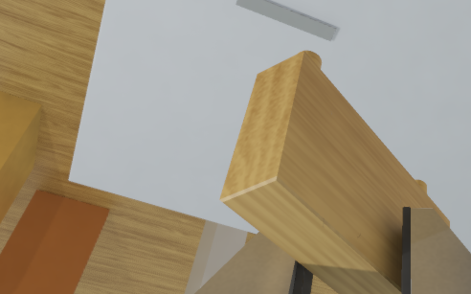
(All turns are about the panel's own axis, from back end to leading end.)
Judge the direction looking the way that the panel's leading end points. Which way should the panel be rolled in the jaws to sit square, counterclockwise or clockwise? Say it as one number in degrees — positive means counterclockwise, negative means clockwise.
-30
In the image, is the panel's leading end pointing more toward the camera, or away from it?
Away
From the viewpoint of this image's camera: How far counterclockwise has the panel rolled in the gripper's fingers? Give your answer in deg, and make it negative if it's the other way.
+30
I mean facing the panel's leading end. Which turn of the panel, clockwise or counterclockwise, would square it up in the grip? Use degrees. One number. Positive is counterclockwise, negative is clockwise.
+30
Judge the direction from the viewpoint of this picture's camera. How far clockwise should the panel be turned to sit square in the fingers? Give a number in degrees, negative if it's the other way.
+30
